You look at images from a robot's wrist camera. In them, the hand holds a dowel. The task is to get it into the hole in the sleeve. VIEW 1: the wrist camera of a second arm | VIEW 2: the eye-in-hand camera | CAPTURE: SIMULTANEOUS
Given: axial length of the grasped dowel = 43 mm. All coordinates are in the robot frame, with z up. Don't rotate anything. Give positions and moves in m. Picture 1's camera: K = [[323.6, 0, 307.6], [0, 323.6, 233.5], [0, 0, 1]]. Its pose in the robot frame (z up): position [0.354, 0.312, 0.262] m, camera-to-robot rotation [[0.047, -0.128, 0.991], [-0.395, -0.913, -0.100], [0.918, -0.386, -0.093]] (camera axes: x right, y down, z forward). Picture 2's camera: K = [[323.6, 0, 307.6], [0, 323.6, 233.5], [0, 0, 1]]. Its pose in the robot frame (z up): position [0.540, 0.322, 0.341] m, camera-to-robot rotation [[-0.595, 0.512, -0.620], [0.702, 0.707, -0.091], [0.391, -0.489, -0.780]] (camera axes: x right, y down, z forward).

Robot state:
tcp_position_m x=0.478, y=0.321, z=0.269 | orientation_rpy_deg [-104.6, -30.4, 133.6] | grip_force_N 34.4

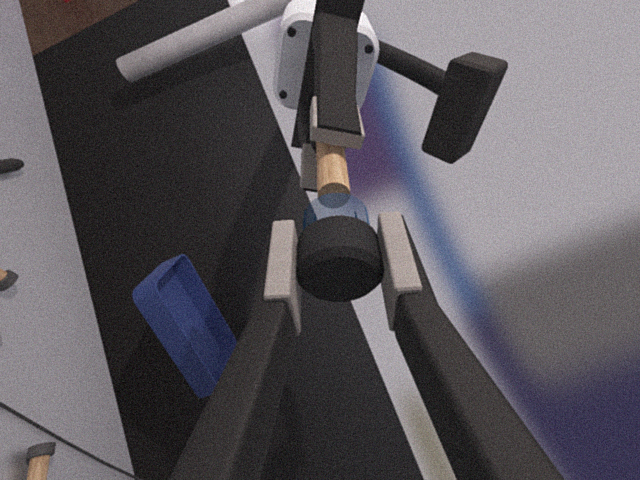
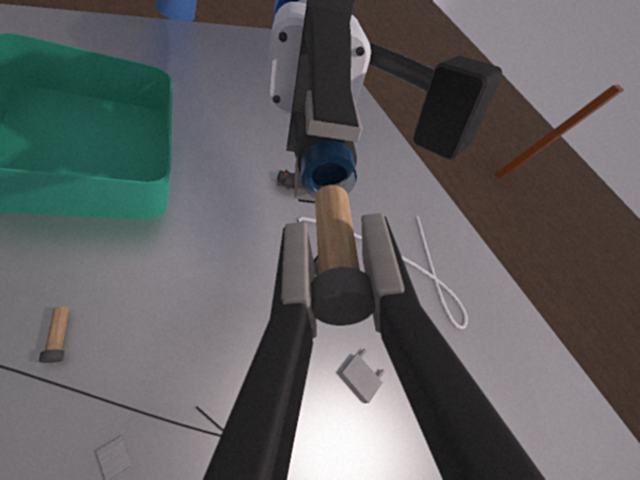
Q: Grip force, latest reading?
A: 34.4 N

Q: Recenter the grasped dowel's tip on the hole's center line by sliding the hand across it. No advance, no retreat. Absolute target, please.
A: x=0.478, y=0.321, z=0.269
